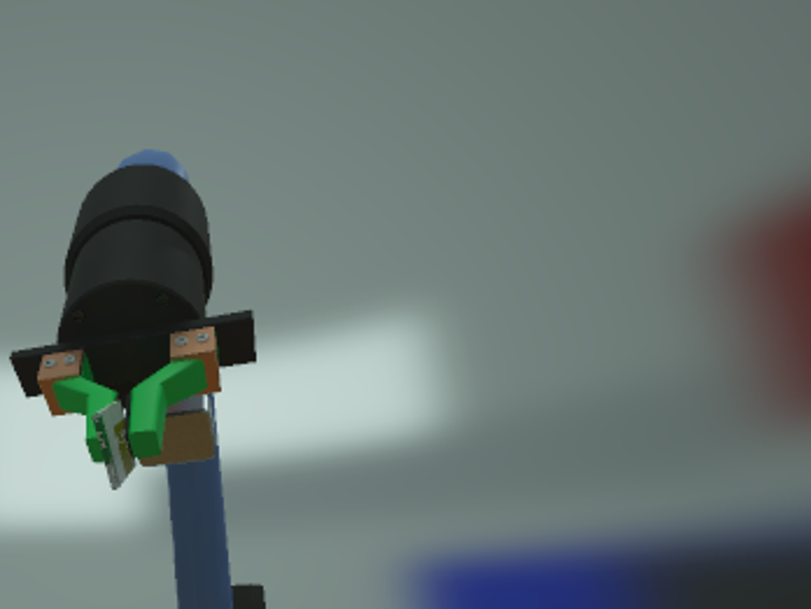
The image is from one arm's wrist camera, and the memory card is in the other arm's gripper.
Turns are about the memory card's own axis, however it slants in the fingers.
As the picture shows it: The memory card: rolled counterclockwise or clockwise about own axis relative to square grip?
counterclockwise
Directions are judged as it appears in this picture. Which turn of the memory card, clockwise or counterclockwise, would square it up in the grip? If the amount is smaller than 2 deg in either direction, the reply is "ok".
clockwise
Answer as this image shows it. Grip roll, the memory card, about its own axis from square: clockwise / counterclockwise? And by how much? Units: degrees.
counterclockwise, 6 deg
